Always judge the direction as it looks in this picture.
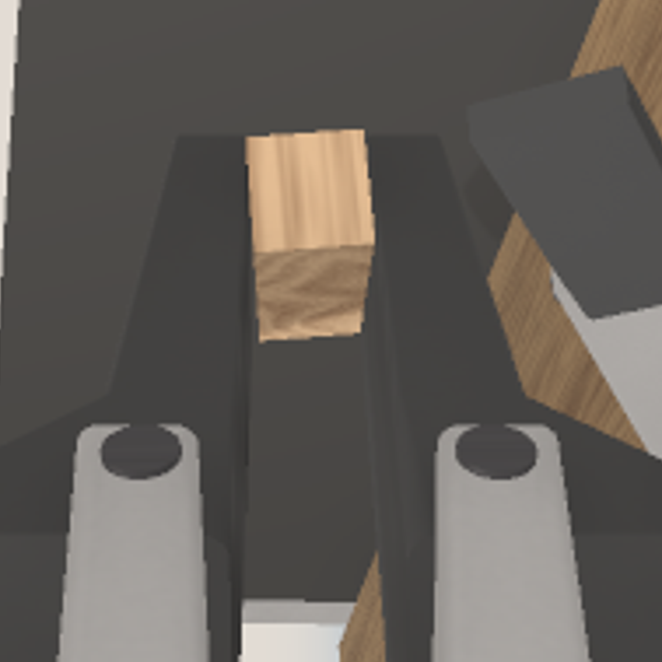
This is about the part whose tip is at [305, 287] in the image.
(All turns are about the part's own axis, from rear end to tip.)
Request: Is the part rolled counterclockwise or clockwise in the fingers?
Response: counterclockwise
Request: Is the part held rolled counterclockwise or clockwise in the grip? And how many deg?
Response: counterclockwise, 4.5°
